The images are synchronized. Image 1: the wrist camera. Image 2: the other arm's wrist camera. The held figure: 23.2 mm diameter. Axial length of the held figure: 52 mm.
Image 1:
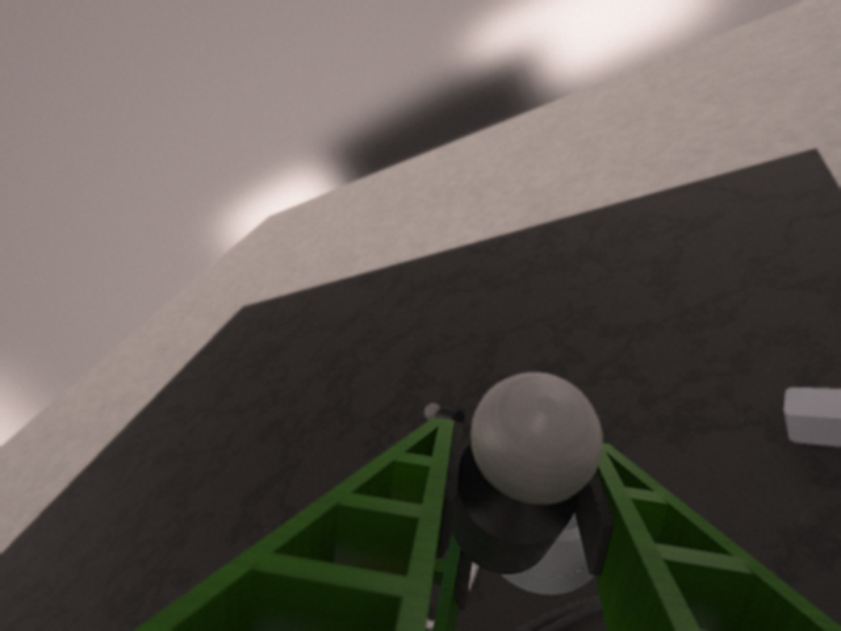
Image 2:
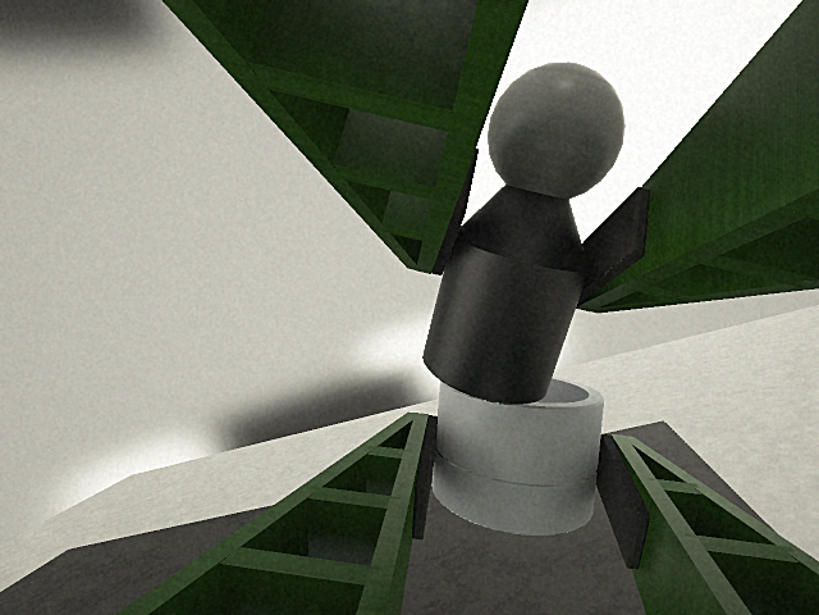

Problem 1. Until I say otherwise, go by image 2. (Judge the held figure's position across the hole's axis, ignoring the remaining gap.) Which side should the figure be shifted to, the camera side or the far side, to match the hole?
The far side, 16 mm.

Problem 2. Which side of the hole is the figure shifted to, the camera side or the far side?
The camera side, 16 mm.

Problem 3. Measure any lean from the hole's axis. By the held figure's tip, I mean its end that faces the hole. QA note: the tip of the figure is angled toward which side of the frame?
Left

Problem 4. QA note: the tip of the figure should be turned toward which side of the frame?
Right

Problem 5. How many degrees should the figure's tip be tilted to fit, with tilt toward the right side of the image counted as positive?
11°

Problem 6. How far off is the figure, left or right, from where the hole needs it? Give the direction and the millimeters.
7 mm left

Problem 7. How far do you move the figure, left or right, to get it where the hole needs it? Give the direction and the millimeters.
7 mm right

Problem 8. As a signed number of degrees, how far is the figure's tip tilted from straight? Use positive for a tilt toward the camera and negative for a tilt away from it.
-11°
